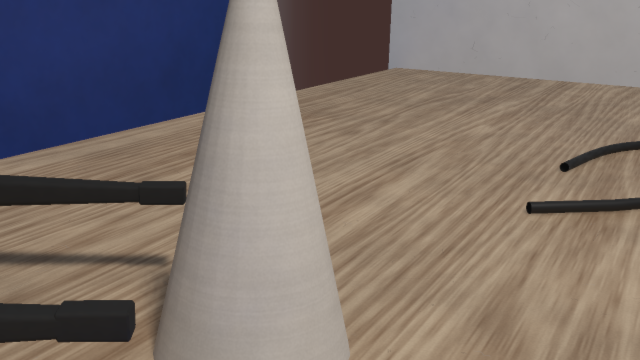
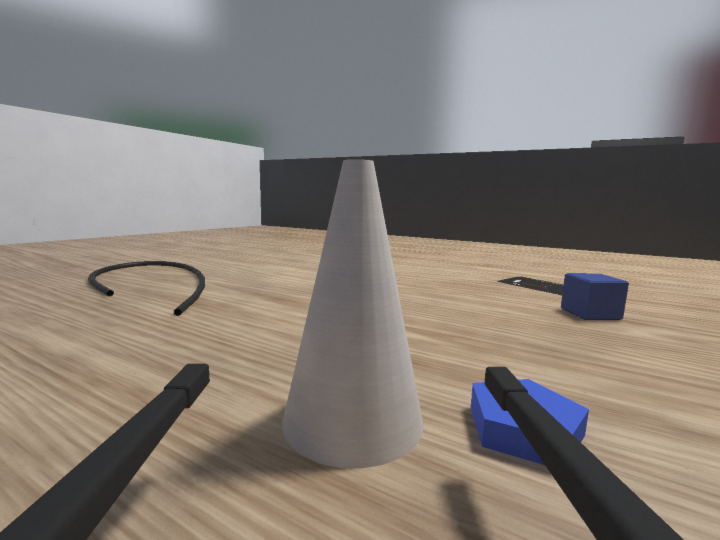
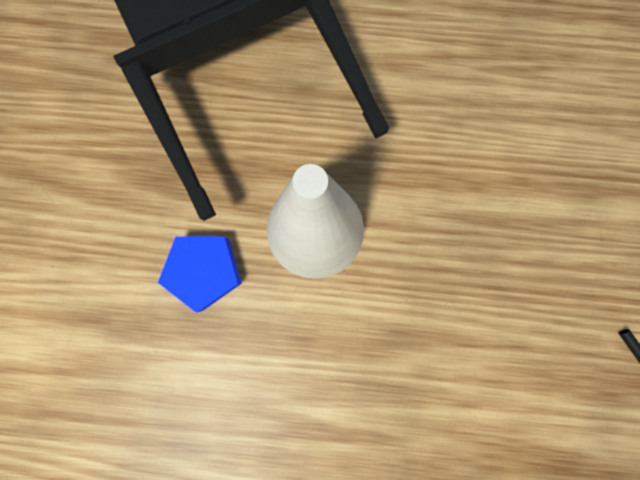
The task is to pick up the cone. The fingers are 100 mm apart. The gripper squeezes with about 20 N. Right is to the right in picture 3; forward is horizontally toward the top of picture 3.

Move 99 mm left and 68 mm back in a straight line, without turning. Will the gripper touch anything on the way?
Yes
